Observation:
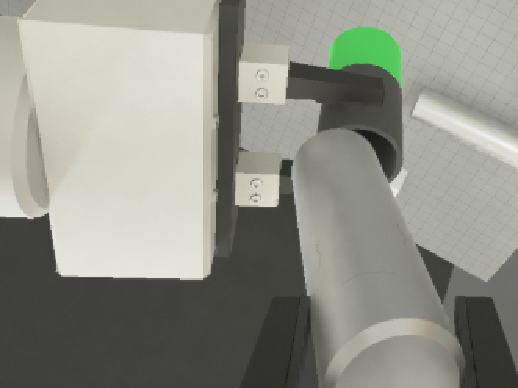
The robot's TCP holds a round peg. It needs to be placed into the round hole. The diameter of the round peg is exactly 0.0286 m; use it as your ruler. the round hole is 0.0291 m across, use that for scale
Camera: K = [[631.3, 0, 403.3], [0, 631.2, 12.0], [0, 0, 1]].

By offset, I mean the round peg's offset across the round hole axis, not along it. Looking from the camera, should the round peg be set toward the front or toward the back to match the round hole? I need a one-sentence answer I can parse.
It should be set toward the back.
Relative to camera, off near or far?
Near
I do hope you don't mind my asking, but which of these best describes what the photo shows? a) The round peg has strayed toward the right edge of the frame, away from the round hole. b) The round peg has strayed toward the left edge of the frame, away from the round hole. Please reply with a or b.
b
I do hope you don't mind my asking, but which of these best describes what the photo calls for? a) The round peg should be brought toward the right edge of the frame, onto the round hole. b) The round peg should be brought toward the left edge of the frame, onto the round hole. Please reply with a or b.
a
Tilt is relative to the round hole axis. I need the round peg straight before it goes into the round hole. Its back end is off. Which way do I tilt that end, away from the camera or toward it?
Away from the camera.
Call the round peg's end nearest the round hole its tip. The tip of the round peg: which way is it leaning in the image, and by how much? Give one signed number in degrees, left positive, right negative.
10.3°
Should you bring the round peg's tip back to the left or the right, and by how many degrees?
The right, 10.3°
